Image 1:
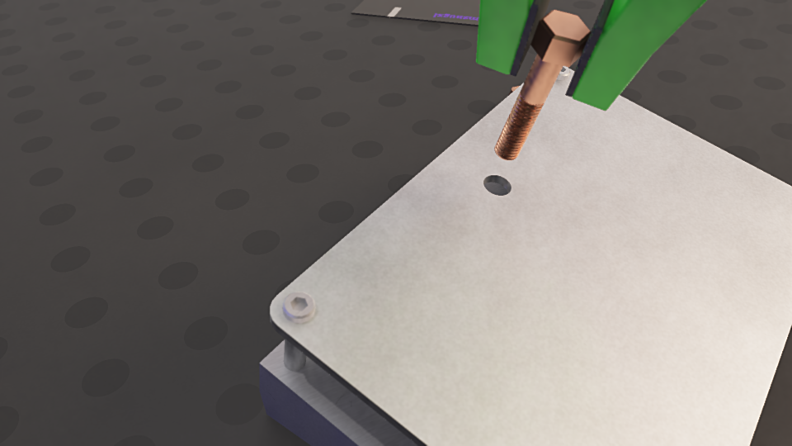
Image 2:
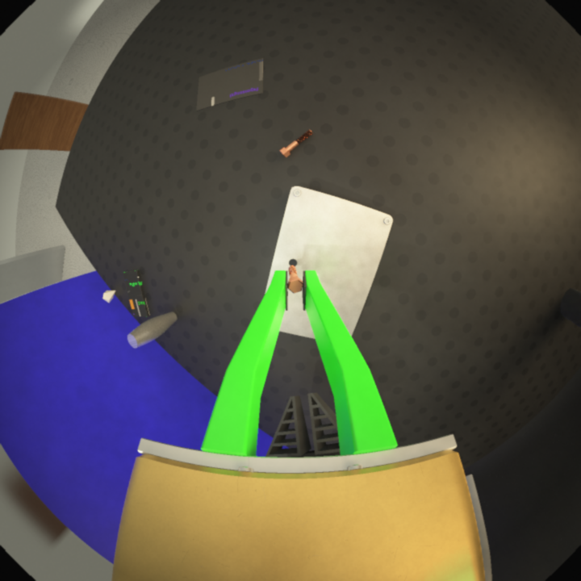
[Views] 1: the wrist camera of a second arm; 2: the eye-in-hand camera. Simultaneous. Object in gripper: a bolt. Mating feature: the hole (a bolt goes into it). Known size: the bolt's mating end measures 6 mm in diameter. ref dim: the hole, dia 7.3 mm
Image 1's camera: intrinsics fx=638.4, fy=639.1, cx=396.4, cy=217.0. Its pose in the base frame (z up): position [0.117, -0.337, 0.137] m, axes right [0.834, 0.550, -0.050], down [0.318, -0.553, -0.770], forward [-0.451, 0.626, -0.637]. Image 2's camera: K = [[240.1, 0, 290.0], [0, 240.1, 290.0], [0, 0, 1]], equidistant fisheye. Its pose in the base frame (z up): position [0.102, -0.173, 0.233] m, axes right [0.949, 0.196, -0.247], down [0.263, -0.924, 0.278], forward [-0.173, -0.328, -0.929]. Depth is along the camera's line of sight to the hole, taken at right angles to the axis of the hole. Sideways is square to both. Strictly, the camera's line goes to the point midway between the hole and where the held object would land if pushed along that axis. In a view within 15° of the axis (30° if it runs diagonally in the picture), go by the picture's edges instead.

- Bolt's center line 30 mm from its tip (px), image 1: [554, 51]
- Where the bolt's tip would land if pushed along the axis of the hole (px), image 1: [492, 188]
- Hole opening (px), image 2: [292, 262]
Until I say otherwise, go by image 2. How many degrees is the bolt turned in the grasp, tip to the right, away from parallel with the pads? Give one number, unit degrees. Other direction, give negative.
-3
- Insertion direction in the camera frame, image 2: [0.00, -0.35, 0.94]
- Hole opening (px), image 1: [497, 185]
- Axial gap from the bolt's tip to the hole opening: 12.5 mm
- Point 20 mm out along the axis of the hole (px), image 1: [521, 124]
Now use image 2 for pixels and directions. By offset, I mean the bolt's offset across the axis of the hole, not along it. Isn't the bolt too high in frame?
No
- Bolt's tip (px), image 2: [291, 268]
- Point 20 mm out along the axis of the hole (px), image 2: [293, 269]
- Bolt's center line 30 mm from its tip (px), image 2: [294, 282]
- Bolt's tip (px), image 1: [505, 152]
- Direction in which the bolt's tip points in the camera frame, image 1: [-0.19, 0.59, 0.78]
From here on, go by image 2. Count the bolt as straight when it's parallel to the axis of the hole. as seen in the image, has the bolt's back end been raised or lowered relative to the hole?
it's been lowered.
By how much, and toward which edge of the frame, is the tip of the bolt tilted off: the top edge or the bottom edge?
3° toward the top edge
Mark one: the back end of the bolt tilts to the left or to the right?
right
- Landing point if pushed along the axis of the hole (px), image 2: [291, 265]
